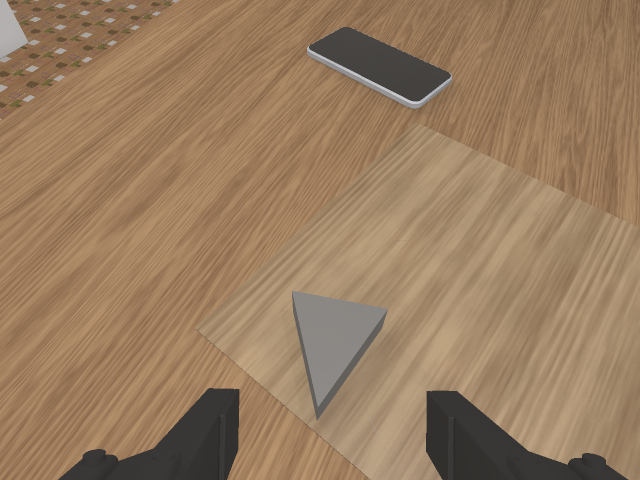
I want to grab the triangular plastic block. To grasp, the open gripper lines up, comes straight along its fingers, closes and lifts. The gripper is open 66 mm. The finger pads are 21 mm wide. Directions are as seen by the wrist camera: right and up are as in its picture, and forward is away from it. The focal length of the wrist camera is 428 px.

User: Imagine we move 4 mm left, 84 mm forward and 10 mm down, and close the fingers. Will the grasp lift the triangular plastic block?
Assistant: No.

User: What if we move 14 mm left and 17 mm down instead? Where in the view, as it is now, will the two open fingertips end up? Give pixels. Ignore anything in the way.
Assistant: (199, 468) and (386, 469)

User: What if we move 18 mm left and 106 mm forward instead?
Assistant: (243, 345) and (353, 346)

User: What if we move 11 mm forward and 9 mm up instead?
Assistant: (244, 381) and (418, 383)

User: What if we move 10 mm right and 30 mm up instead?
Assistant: (266, 332) and (453, 335)

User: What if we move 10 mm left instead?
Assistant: (211, 418) and (398, 420)

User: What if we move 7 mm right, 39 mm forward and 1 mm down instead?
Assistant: (272, 384) and (420, 386)

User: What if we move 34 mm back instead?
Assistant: (215, 471) and (456, 472)

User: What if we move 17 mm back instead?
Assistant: (229, 441) and (439, 443)
